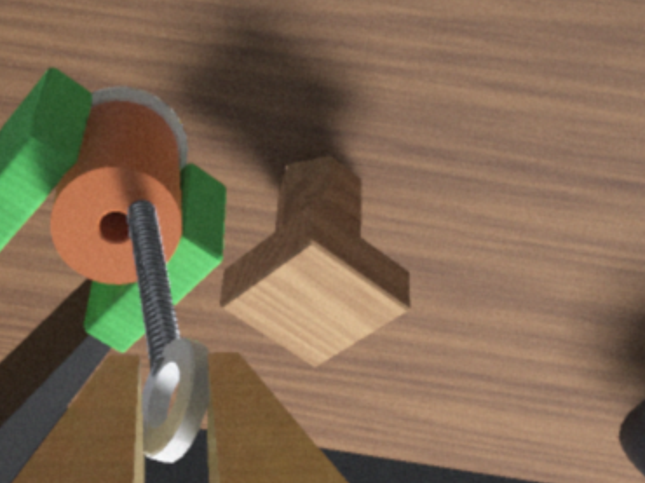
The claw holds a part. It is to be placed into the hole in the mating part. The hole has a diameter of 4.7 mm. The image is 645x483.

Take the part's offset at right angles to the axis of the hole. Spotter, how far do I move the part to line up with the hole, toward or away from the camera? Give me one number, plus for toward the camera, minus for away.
-2.8 mm
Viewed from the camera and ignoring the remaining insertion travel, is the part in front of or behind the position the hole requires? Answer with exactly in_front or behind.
in_front
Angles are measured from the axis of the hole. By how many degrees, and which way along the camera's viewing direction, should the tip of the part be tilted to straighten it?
5.4° away from the camera
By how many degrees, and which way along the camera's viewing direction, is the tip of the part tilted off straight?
5.4° toward the camera
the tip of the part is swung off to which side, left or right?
left
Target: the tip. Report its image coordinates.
(141, 211)
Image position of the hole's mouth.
(115, 227)
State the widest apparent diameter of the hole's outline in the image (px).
35
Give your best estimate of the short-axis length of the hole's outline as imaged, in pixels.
31
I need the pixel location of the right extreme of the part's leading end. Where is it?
(155, 210)
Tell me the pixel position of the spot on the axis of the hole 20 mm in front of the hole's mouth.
(110, 303)
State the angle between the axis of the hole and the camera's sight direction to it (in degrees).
27.2
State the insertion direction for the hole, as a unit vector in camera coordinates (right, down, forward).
[0.00, -0.51, 0.86]
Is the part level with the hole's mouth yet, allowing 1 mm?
yes
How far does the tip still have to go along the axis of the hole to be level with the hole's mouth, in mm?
0.4 mm
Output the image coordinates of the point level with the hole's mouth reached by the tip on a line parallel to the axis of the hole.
(141, 209)
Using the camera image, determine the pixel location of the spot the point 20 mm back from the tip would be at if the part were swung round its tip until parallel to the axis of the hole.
(139, 286)
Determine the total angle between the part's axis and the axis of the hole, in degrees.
8.1
